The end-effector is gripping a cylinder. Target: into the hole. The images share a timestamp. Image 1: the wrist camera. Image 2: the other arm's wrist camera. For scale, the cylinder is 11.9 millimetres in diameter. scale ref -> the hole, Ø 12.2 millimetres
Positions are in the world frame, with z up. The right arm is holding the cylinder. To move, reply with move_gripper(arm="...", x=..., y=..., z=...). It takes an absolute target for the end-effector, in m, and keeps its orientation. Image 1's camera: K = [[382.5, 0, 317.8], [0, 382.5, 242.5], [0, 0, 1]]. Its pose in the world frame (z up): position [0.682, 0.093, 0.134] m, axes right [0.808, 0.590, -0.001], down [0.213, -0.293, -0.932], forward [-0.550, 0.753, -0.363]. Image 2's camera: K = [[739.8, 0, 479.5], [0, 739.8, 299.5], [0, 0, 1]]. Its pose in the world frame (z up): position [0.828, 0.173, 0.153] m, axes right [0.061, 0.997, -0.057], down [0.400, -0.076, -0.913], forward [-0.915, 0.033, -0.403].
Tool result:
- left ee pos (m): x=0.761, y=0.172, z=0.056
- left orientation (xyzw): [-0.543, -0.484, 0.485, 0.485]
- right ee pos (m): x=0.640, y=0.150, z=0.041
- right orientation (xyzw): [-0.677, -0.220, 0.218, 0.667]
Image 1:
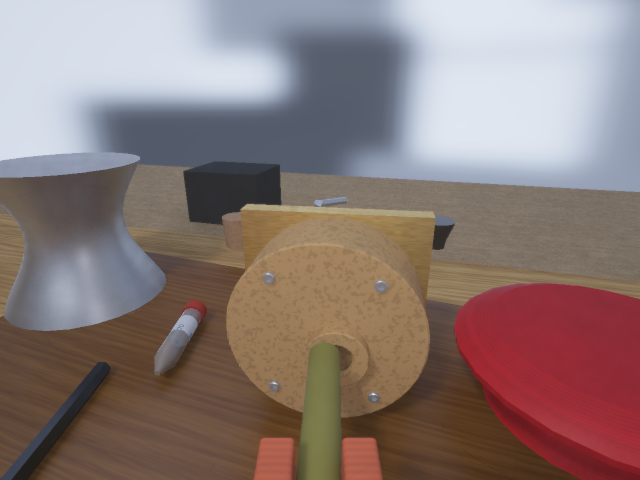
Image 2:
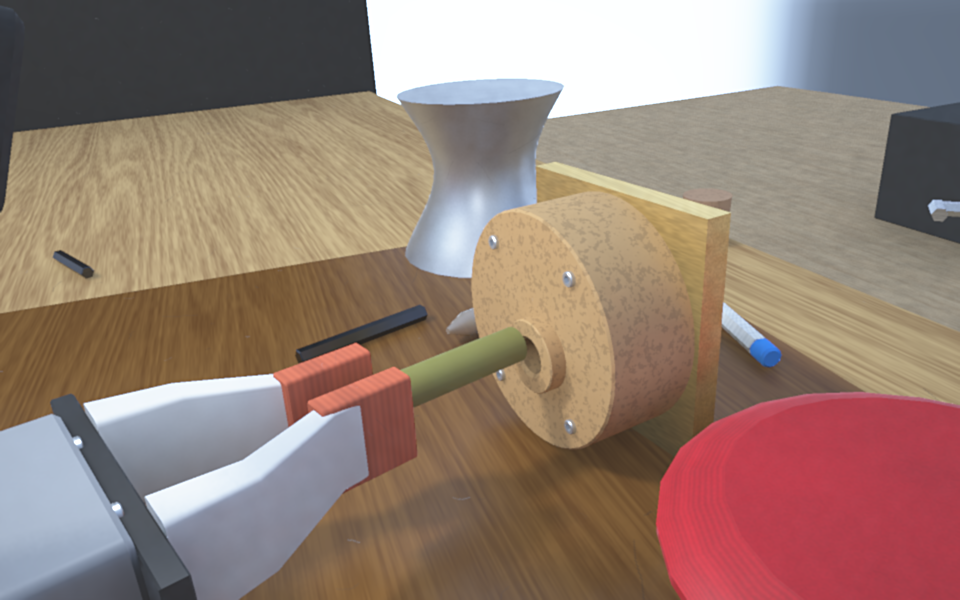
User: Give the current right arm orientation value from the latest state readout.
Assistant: [-0.677, -0.220, 0.218, 0.667]
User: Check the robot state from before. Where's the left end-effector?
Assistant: x=0.761, y=0.172, z=0.056
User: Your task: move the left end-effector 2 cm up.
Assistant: move_gripper(arm="left", x=0.761, y=0.172, z=0.076)
